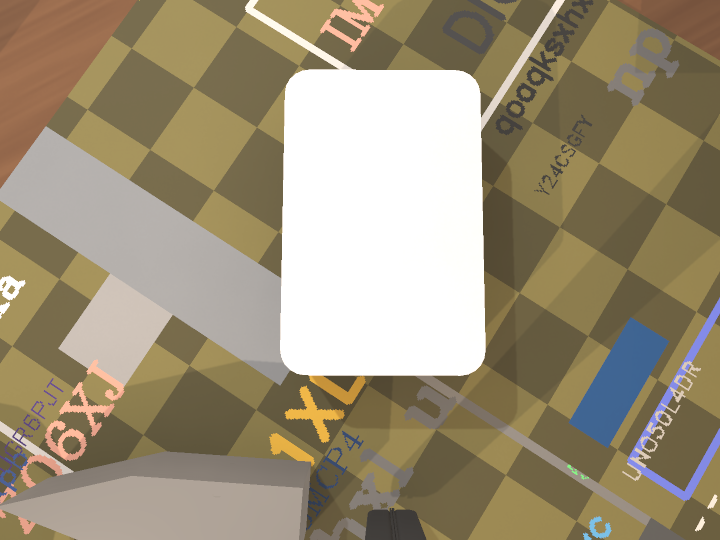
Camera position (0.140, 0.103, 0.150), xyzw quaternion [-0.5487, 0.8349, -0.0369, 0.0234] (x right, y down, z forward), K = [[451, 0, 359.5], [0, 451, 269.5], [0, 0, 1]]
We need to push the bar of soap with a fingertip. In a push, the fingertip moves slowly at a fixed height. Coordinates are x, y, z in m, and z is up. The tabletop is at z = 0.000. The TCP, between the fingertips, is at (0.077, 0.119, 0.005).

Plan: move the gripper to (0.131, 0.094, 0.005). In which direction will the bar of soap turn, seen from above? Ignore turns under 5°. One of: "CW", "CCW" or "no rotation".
no rotation

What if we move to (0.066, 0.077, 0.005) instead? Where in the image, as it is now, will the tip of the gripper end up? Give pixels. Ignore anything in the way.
(530, 496)

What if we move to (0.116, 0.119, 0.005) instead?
(342, 399)

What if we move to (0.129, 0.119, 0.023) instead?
(321, 368)

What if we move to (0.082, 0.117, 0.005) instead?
(390, 501)
